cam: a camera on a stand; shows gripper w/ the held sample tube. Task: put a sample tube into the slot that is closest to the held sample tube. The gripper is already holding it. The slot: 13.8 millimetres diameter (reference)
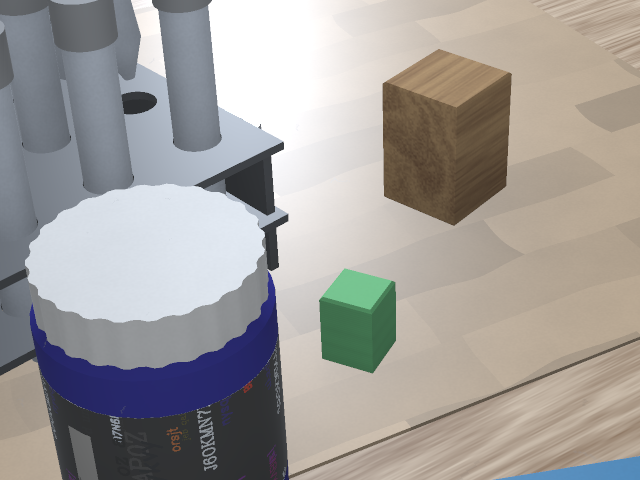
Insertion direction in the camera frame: [0.04, 0.82, 0.57]
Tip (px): [129, 77]
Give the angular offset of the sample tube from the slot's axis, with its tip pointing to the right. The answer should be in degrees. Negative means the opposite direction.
8
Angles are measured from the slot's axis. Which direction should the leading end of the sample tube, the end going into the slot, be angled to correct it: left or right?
left
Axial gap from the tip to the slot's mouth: 0.0084 m
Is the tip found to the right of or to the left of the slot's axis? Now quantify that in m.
Left, 0.0002 m
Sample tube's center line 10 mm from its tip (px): [120, 46]
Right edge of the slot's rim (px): [157, 100]
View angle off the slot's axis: 62°
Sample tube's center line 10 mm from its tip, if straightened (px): [125, 46]
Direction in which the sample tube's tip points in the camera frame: [0.19, 0.81, 0.55]
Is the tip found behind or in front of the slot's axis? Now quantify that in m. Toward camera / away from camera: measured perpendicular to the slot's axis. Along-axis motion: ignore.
In front, 0.0001 m
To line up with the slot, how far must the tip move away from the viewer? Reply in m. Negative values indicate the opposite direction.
0.0001
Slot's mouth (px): [133, 102]
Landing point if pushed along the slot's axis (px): [133, 103]
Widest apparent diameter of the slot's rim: 47 px
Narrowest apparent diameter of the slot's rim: 22 px
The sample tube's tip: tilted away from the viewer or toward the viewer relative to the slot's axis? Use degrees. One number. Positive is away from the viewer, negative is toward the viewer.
-2
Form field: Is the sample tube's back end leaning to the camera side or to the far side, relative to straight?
The back end leans 2° to the far side.
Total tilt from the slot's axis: 9°
